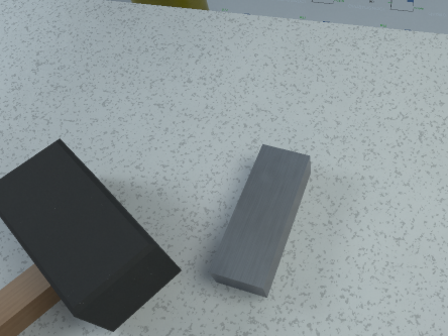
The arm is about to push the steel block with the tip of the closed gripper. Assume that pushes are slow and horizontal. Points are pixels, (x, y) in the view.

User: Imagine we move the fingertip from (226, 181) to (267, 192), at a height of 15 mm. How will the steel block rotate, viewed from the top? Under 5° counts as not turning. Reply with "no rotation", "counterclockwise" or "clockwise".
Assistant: clockwise
